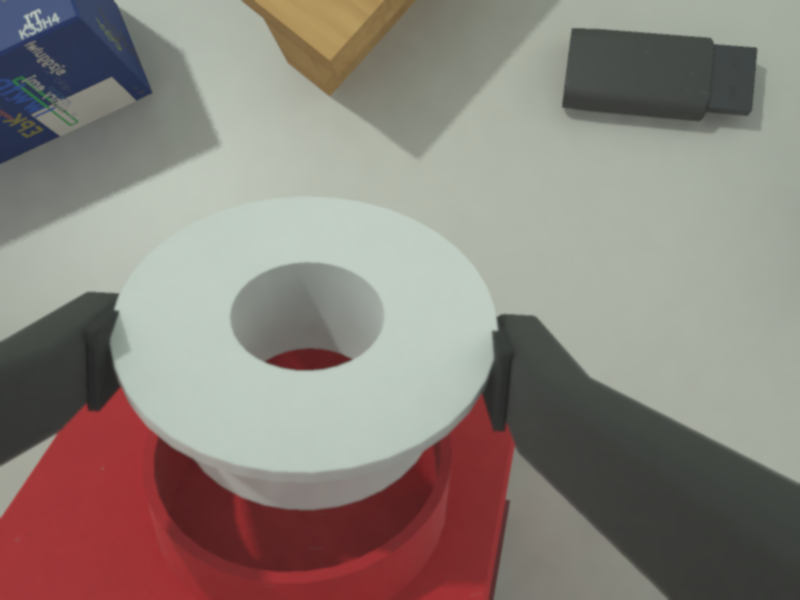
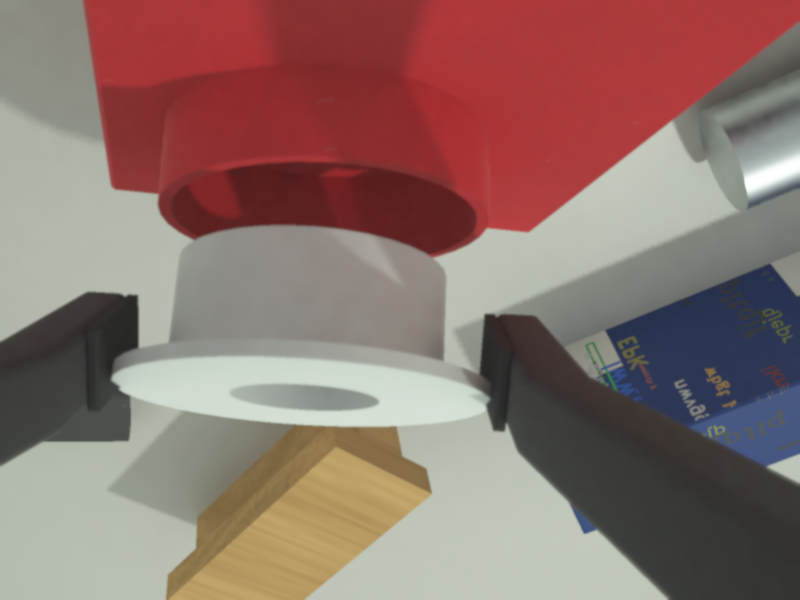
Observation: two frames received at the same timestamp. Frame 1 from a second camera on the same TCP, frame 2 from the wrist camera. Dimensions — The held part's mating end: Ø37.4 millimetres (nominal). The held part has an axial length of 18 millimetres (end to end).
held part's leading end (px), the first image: [309, 399]
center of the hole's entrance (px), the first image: [299, 444]
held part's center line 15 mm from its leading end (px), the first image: [308, 328]
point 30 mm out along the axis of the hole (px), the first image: [288, 294]
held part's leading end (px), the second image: [314, 273]
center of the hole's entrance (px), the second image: [325, 221]
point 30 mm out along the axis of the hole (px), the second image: [317, 437]
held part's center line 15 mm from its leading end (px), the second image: [306, 378]
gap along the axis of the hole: 6.8 mm
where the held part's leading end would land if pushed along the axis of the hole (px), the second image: [316, 228]
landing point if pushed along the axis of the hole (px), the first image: [311, 429]

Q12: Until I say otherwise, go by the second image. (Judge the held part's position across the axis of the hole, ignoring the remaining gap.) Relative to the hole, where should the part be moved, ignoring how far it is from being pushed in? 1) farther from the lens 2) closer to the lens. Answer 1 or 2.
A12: 2

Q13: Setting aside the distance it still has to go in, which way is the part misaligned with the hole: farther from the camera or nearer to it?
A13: Farther

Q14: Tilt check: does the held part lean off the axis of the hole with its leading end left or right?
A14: right

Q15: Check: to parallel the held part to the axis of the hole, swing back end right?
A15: yes

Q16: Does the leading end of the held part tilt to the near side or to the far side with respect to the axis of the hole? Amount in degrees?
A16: far side, 2°

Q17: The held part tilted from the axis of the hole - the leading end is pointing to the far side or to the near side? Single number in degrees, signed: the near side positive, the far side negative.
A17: -2

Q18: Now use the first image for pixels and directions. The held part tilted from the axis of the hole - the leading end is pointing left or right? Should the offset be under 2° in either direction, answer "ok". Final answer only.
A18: ok

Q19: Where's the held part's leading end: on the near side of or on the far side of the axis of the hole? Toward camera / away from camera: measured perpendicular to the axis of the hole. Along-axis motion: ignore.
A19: far side
